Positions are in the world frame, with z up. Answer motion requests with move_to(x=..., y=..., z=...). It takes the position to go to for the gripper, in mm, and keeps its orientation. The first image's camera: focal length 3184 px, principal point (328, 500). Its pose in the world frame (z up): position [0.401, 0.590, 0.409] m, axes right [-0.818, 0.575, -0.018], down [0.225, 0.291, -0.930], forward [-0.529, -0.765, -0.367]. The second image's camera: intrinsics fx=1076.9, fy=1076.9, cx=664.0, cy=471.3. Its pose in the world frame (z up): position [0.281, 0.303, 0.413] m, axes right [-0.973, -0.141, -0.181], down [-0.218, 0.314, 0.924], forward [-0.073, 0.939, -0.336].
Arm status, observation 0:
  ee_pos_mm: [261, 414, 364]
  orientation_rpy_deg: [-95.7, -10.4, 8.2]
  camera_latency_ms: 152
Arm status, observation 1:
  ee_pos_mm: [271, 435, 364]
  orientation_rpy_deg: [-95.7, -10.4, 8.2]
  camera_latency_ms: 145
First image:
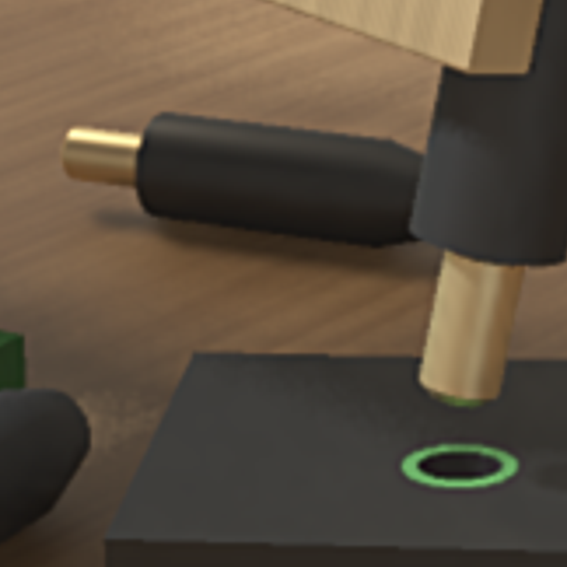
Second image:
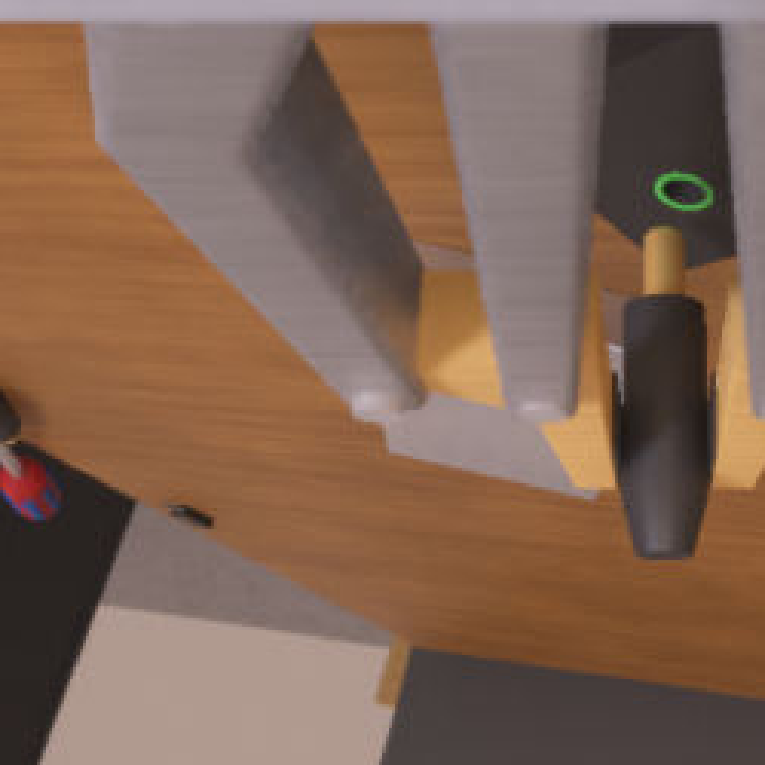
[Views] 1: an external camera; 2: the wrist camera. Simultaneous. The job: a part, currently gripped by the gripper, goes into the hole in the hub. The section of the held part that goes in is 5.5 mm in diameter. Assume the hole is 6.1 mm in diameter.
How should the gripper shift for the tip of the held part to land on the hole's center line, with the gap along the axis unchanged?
move_to(x=270, y=433, z=364)
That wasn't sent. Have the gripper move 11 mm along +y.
move_to(x=271, y=446, z=364)
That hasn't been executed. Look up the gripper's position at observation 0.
[261, 414, 364]
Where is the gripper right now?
[271, 435, 364]
